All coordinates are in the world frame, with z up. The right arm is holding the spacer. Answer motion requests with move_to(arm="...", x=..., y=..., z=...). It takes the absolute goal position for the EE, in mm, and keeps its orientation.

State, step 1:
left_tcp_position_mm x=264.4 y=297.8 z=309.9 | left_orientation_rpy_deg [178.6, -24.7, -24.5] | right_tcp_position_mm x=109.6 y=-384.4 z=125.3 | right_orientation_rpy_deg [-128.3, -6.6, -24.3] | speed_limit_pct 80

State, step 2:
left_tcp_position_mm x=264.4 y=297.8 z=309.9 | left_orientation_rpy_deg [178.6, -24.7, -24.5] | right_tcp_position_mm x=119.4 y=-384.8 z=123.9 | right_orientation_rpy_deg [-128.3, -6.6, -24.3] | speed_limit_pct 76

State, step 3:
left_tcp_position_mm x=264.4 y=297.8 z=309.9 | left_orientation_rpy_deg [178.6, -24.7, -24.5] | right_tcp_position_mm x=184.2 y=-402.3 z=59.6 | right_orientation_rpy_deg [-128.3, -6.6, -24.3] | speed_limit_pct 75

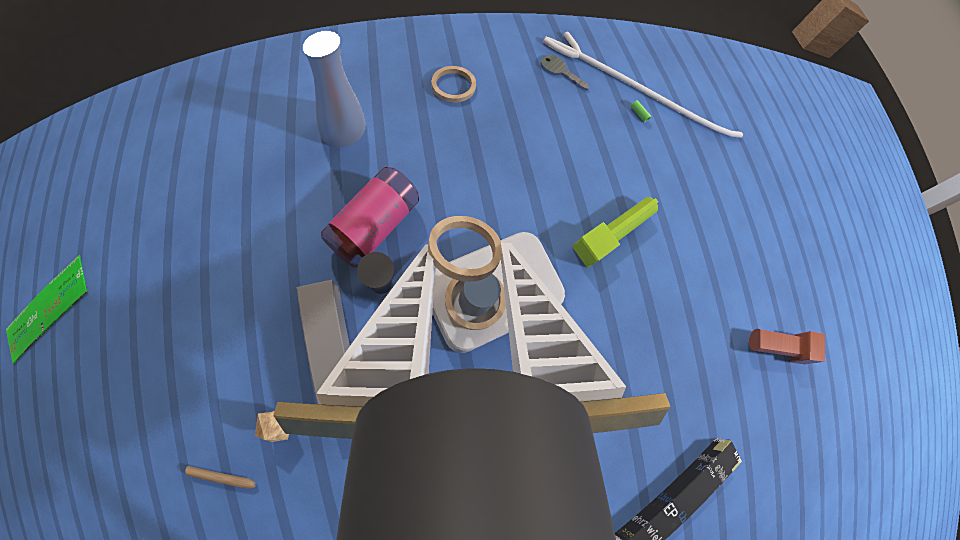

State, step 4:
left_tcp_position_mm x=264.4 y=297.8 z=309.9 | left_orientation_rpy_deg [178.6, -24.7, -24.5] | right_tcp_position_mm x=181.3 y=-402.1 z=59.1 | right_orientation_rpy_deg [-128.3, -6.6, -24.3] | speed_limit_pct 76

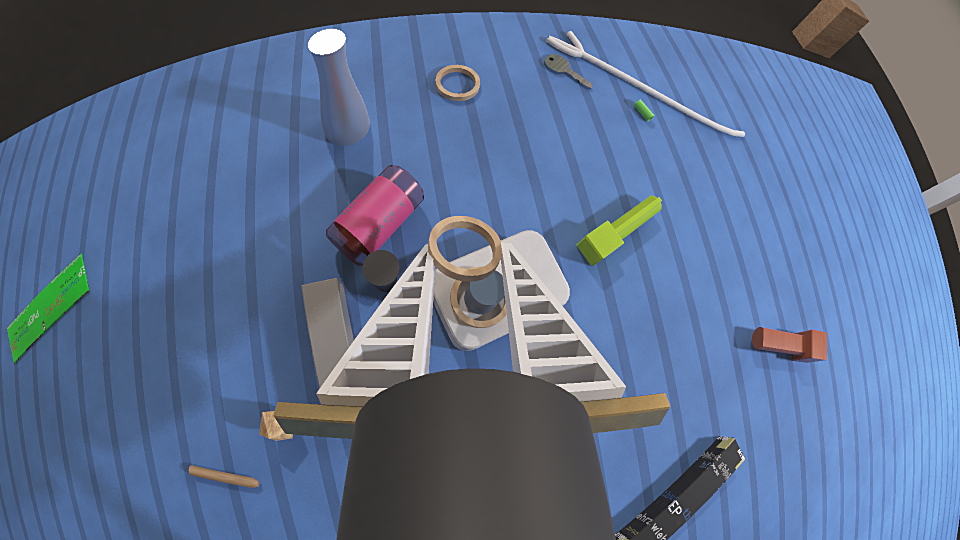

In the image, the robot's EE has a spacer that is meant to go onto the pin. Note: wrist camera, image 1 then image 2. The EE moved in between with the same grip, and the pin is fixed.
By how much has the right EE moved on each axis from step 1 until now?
x=71.7 y=-17.7 z=-66.2
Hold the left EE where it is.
move_to(arm="left", x=264.4, y=297.8, z=309.9)
